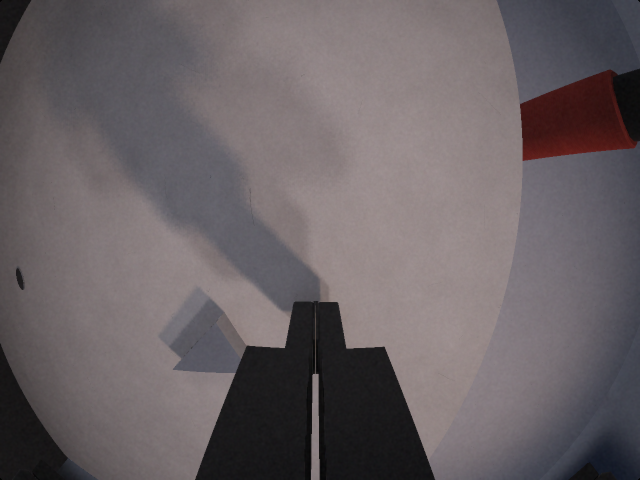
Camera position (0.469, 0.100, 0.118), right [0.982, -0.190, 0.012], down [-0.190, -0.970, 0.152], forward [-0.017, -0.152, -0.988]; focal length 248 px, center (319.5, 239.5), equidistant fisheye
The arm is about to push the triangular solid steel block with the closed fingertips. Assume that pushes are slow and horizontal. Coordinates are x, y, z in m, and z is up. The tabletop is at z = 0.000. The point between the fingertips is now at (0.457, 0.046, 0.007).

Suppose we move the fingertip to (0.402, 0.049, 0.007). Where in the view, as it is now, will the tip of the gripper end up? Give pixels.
(214, 325)

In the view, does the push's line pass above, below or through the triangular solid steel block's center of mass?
Above it

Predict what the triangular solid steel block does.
It slides, and turns counterclockwise by about 35° (seen from above).
